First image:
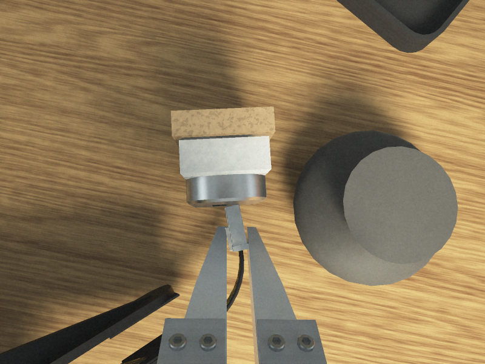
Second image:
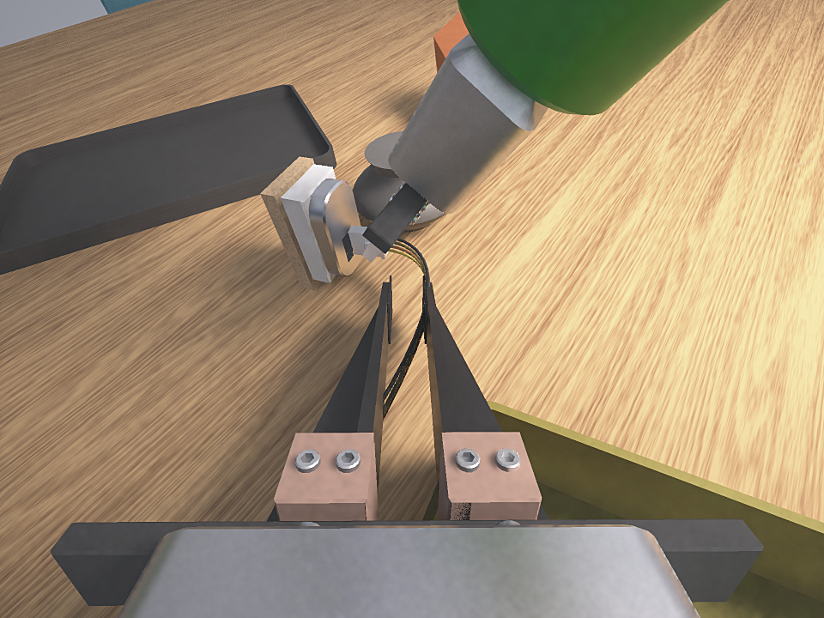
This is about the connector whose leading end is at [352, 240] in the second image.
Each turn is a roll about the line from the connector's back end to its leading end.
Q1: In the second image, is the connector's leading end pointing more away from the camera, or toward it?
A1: Away
